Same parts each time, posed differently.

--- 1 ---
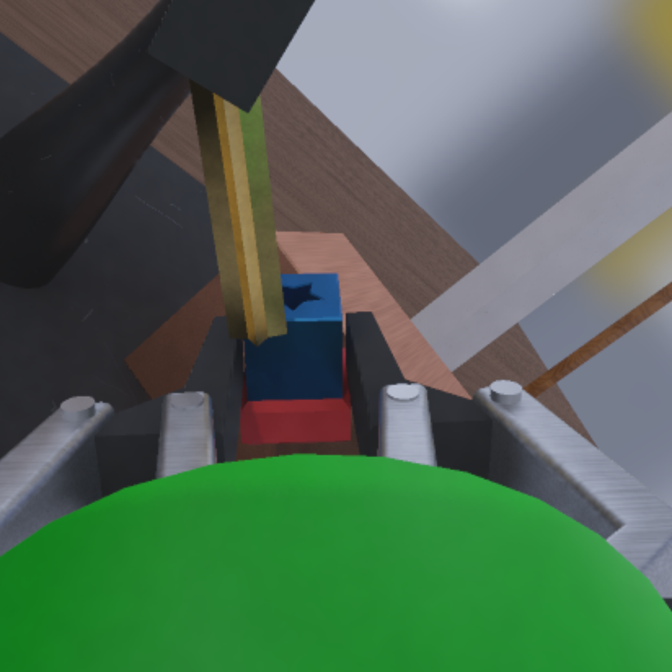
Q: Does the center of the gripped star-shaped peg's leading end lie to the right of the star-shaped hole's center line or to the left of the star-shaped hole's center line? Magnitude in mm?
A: left, 6.2 mm
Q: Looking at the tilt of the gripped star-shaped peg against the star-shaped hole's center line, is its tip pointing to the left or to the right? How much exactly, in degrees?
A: right, 3.7°
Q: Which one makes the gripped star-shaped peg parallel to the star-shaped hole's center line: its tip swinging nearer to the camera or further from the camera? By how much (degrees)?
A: further, 1.0°
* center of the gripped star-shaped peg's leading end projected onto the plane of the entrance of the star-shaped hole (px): (259, 334)
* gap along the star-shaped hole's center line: 0.4 mm

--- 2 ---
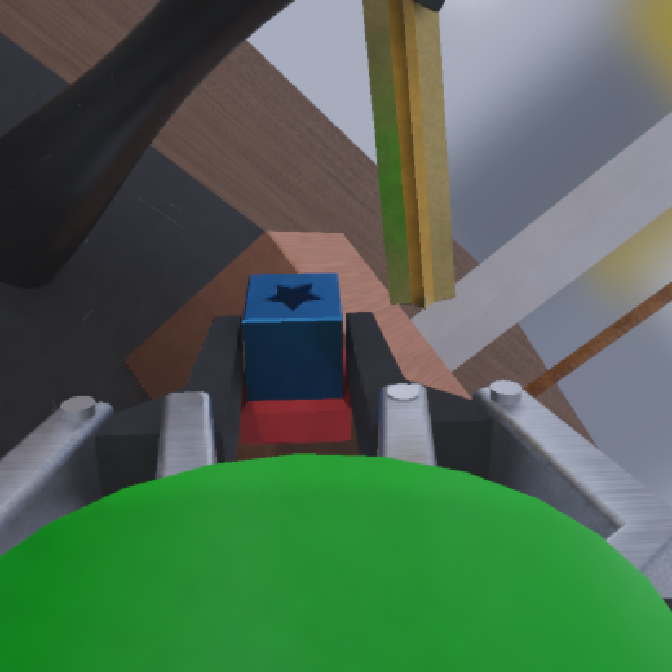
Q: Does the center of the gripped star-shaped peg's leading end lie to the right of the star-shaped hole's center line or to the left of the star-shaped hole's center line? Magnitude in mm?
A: right, 21.1 mm
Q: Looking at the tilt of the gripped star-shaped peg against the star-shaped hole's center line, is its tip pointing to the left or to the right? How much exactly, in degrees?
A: right, 6.5°
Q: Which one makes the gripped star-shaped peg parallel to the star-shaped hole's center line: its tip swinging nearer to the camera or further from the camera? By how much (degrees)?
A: further, 7.5°
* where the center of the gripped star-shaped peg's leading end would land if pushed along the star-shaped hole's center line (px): (417, 367)
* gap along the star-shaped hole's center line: 12.3 mm

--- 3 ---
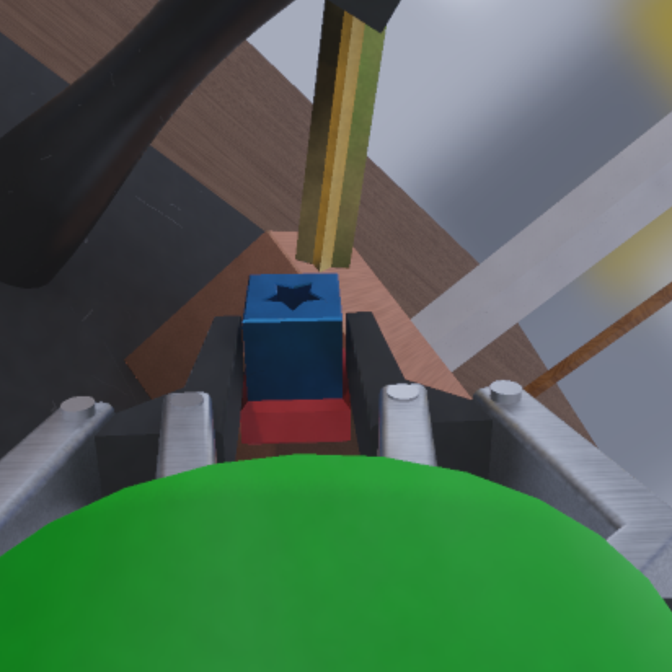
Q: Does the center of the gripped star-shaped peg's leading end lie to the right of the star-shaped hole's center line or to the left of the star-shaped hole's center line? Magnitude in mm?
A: right, 5.5 mm
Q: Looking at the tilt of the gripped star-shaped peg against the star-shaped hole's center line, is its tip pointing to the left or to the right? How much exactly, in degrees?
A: left, 7.4°
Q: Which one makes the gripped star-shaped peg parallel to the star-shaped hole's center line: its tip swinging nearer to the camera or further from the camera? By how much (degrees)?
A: further, 0.1°
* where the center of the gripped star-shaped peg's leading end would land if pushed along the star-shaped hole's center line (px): (323, 304)
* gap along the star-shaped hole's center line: 8.6 mm

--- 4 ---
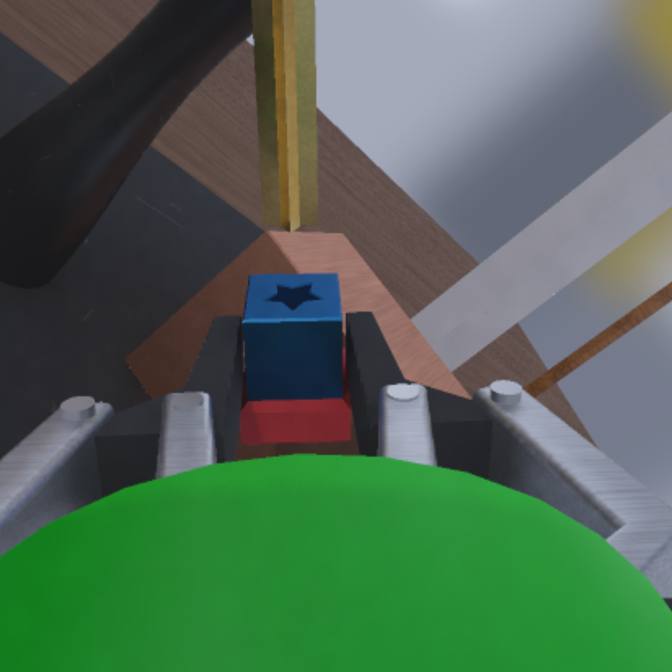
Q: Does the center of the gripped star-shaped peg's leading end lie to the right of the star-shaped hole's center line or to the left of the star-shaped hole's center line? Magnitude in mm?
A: 0.0 mm
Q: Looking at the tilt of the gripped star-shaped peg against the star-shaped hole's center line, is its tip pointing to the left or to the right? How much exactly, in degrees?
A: 0.0°
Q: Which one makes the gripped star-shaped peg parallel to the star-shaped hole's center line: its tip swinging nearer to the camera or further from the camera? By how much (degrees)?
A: 0.0°
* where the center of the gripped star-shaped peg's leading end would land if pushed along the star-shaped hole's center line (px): (293, 294)
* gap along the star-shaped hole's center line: 14.4 mm
